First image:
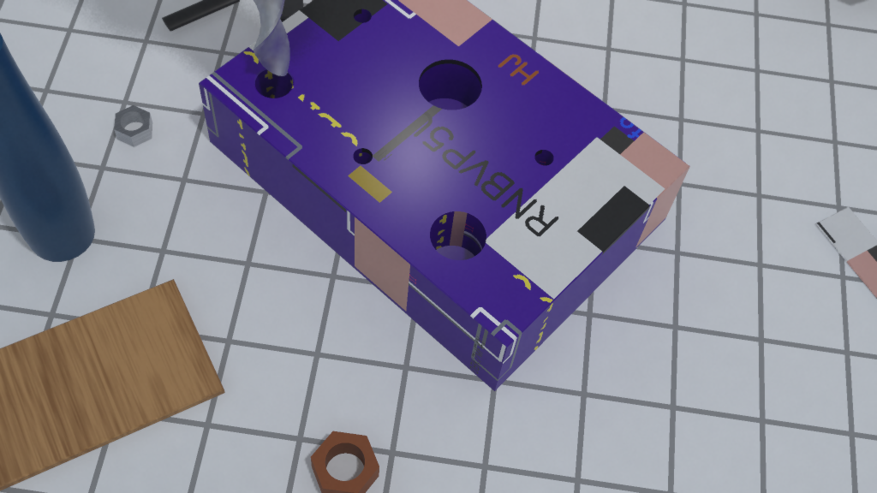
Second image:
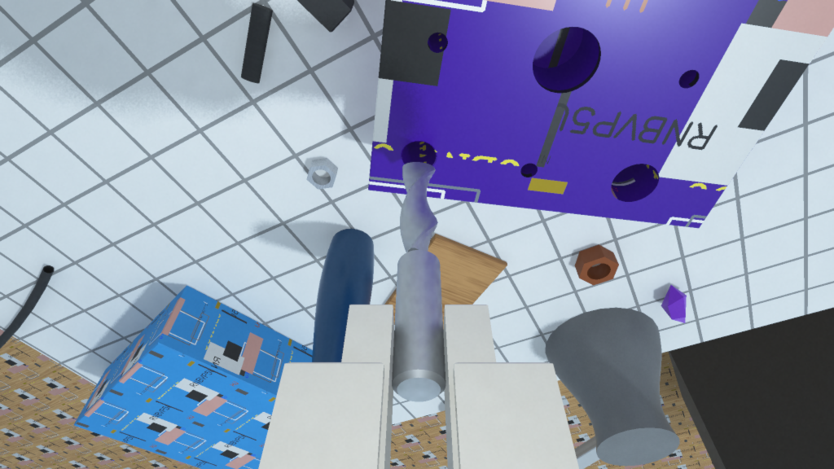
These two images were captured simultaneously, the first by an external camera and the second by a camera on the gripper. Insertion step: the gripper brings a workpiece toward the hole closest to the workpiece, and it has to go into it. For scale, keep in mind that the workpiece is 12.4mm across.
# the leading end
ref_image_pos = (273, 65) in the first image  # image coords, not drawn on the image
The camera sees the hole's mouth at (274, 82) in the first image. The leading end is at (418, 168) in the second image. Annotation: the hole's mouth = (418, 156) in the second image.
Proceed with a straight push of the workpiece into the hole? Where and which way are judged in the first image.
Yes. It's lined up and straight, so slide it straight in.

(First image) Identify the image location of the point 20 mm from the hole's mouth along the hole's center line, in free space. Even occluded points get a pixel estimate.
(270, 45)

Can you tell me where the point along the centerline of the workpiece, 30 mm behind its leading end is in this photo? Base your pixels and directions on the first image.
(267, 6)

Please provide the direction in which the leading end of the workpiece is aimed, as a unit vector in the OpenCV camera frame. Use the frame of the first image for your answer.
[-0.07, 0.50, 0.87]

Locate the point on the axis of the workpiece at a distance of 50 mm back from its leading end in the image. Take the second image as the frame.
(418, 260)

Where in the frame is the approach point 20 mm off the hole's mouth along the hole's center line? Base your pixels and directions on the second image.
(418, 186)

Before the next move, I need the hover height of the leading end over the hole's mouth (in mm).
9 mm

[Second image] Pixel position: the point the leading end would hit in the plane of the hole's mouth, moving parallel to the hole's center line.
(418, 155)

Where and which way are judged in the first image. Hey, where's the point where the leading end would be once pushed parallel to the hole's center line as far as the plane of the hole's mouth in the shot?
(274, 81)
